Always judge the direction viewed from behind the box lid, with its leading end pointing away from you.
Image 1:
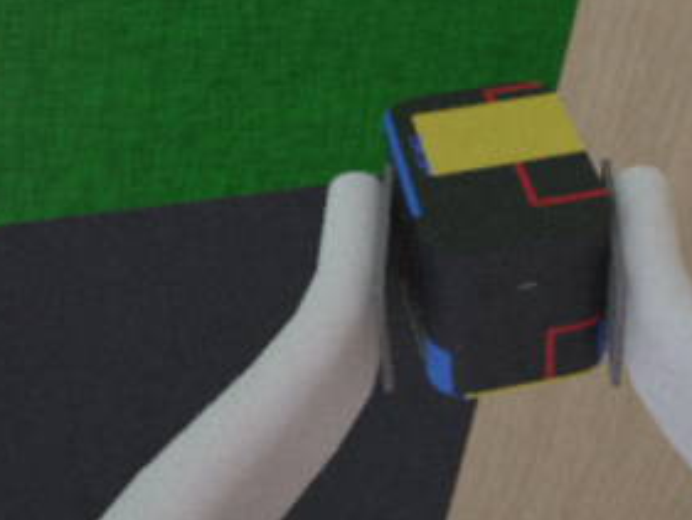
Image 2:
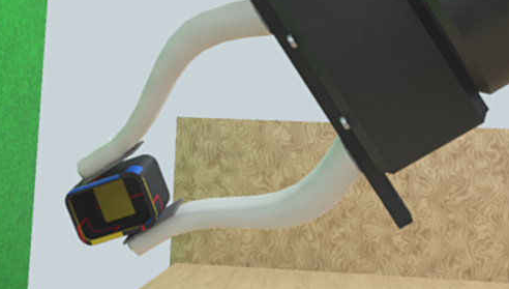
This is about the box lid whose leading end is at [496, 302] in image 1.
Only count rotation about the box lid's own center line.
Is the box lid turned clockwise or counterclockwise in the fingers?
Counterclockwise
